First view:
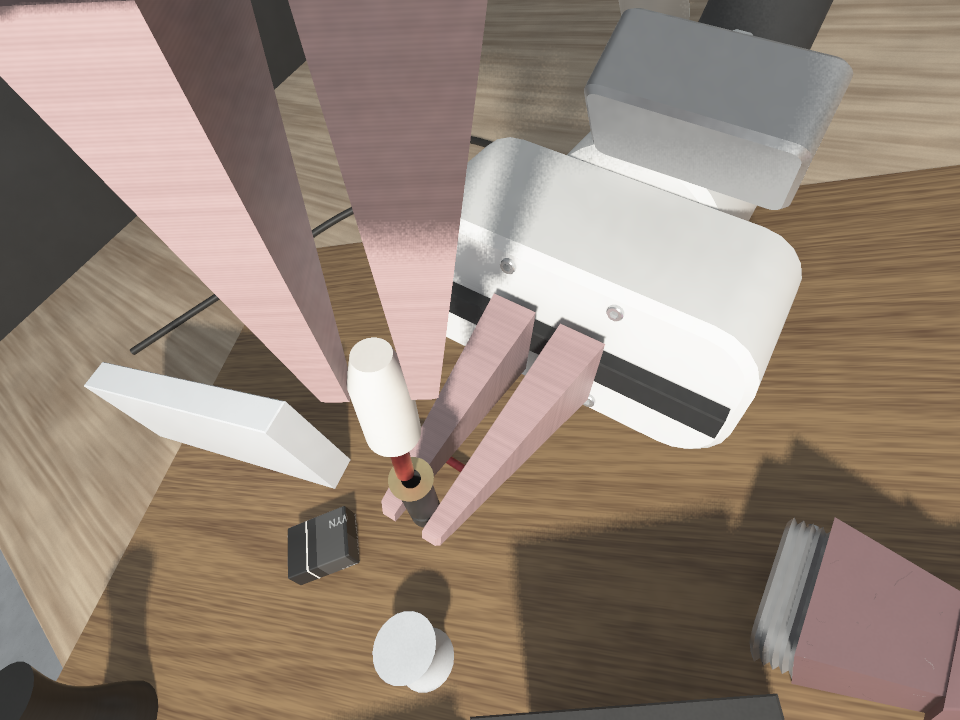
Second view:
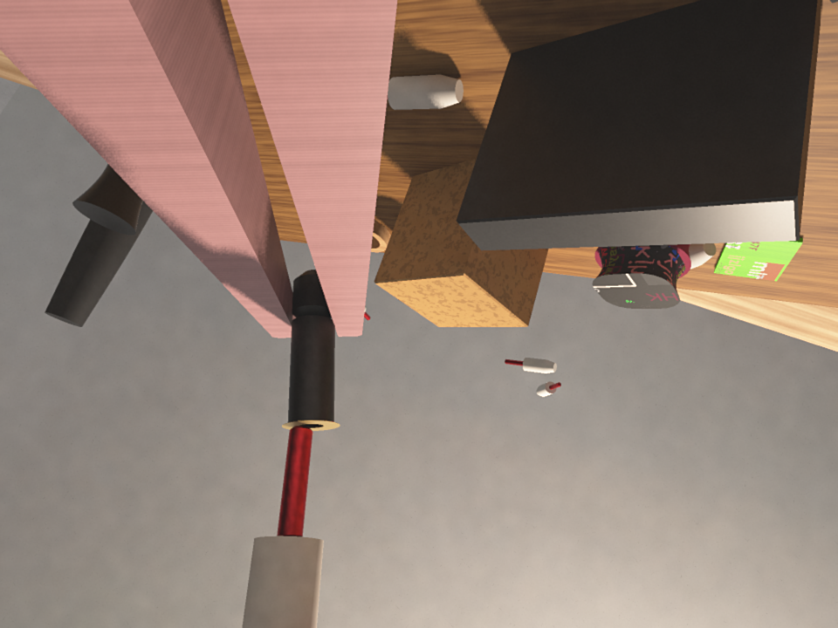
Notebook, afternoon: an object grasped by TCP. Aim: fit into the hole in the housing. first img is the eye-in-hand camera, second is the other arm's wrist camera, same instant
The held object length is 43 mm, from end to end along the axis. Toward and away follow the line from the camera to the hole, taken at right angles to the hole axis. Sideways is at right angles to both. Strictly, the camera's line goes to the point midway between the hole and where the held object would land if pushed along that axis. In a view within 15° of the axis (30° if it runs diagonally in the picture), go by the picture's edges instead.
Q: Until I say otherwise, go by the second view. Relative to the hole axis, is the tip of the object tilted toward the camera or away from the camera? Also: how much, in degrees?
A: 6 degrees away
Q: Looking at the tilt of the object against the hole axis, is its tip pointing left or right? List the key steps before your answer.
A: Tip at (301, 427)
20 mm back along its center line: (287, 553)
If it were straight, that would be at (297, 554)
The difference has a component of 9.8 px left
At about 6.54 px/mm, that's 9.8 / 6.54 = 1.5 mm
Its tail end leans asin(1.5 / 20) = 4° that way, so its tip points right
So: Right
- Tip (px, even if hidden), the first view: (405, 473)
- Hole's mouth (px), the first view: (410, 478)
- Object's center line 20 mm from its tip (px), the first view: (391, 426)
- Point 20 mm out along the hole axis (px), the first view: (395, 445)
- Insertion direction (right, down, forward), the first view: [0.05, 0.47, 0.88]
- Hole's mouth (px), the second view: (311, 425)
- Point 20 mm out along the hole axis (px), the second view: (308, 551)
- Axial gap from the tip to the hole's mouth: 0.3 mm
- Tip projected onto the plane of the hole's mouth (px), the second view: (301, 425)
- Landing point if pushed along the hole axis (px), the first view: (405, 474)
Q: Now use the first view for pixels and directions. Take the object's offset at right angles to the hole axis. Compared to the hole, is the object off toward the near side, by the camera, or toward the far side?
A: Toward the far side, 1.5 mm.
